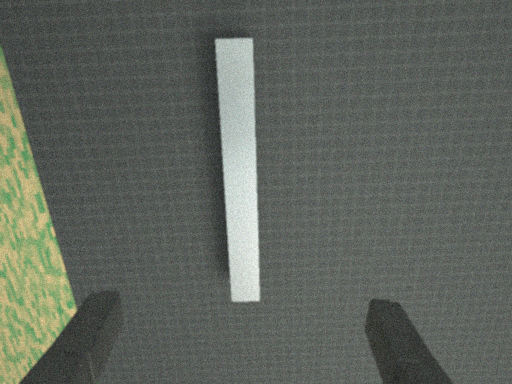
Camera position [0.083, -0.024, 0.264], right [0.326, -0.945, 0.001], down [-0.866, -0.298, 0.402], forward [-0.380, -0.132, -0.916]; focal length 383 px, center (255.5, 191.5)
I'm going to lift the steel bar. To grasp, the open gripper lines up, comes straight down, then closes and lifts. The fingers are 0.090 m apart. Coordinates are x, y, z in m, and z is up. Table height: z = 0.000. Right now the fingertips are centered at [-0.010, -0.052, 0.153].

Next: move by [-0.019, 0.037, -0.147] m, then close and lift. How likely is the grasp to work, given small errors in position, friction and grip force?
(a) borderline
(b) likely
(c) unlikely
a

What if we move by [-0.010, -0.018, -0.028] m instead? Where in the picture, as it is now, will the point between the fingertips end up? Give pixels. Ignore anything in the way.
[277, 296]

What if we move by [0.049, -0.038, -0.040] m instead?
[366, 184]

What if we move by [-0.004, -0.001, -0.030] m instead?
[245, 271]

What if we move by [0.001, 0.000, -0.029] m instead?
[247, 264]
